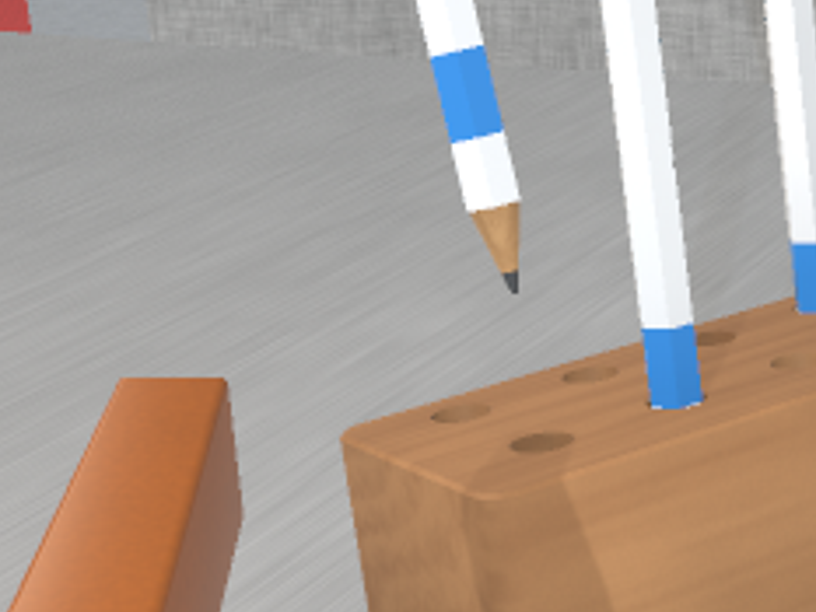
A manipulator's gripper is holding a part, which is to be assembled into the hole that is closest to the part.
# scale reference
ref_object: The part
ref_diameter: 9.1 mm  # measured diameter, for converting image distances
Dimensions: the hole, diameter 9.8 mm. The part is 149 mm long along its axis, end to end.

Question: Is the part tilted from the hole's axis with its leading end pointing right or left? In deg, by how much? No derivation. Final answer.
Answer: 5° right
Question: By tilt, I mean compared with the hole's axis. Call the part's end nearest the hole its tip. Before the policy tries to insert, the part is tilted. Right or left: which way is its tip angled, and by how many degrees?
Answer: Right, 5 degrees
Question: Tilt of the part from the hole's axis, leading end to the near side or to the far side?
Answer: near side
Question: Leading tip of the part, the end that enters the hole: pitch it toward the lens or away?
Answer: Away
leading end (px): (515, 293)
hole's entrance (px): (542, 442)
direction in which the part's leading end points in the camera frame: [0.22, 0.97, 0.13]
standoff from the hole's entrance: 23.7 mm
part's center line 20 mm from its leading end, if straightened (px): (496, 160)
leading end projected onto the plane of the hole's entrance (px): (536, 445)
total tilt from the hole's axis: 8°
